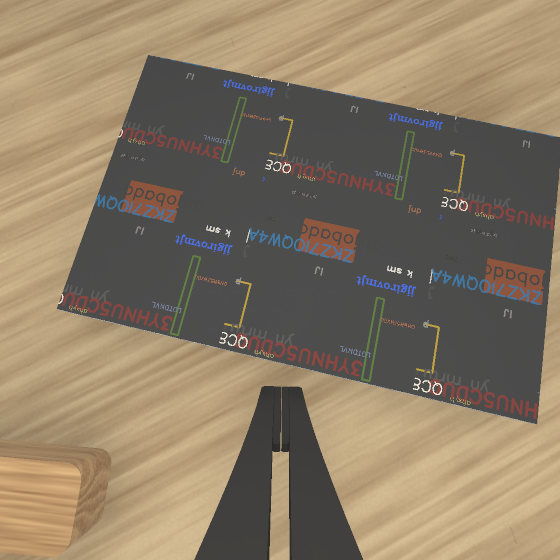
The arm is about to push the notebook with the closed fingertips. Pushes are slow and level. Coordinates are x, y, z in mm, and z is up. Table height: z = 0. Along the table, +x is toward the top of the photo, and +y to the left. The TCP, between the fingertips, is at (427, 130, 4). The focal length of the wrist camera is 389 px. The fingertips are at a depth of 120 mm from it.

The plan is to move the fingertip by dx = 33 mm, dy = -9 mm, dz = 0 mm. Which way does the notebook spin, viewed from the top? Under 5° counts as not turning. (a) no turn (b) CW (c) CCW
a

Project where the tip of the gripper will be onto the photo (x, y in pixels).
(308, 284)

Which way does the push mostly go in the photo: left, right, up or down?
up

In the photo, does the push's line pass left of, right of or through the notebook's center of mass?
Through it

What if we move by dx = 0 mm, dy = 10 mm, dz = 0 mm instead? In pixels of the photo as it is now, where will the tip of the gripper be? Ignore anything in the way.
(247, 390)
